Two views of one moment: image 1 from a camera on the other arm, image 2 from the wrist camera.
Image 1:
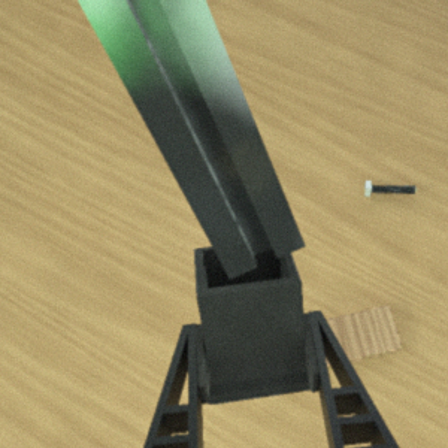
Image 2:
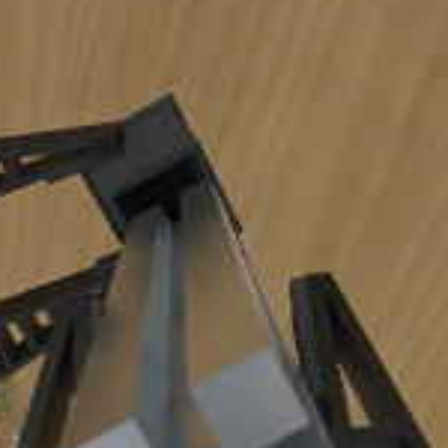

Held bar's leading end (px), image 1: [261, 242]
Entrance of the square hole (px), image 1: [244, 263]
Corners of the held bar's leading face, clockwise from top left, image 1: [221, 238], [290, 207], [306, 246], [229, 279]
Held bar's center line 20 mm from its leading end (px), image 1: [216, 147]
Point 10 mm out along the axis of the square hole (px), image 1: [238, 214]
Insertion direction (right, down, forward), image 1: [0.08, 0.79, 0.60]
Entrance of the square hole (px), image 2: [173, 213]
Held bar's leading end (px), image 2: [190, 236]
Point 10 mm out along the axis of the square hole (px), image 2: [186, 233]
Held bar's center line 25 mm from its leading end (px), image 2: [193, 257]
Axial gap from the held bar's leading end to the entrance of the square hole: 4 mm
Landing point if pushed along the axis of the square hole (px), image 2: [186, 229]
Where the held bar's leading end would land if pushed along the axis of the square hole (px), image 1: [263, 259]

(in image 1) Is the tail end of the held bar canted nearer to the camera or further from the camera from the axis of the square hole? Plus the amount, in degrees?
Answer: 6 degrees nearer

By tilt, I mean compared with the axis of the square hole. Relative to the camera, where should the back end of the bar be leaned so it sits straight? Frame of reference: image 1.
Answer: Away from the camera

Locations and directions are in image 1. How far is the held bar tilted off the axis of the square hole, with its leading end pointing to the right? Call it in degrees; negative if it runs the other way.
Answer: 17

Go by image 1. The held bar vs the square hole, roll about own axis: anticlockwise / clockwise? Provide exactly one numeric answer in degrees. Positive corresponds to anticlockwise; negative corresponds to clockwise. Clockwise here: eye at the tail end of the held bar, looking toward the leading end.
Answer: 1

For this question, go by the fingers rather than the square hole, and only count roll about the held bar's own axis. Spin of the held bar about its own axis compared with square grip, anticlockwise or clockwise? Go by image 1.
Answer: Anticlockwise

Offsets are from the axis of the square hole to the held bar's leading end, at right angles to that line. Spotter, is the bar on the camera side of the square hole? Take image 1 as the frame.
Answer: No

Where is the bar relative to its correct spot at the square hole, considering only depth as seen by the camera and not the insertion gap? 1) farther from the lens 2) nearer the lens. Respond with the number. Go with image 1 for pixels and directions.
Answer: 1
